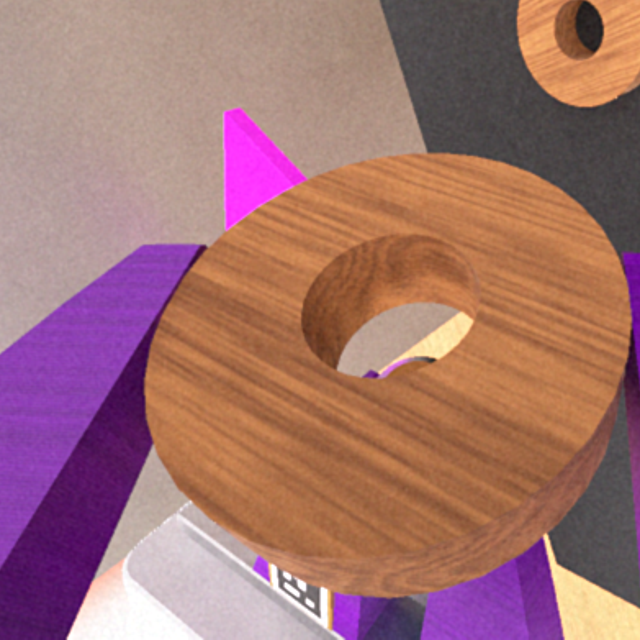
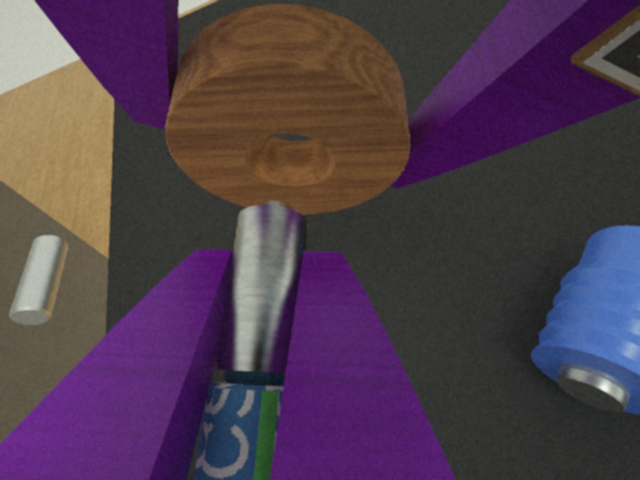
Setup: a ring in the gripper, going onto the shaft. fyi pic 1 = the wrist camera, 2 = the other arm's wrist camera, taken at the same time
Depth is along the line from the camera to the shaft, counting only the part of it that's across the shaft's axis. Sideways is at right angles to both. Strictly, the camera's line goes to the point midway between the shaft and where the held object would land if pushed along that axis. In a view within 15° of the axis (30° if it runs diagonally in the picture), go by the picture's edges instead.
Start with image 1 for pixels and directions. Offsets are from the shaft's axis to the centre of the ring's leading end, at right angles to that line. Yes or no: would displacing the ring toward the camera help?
No
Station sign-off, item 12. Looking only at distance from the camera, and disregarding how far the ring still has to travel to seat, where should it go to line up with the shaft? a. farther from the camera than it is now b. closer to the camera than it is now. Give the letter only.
a
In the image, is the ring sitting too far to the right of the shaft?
Yes
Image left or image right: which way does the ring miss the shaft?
Image right
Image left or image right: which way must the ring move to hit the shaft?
Image left
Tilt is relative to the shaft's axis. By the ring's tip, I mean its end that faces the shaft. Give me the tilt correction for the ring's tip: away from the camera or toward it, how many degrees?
Away from the camera, 1.8°
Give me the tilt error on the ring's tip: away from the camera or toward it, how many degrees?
Toward the camera, 1.8°
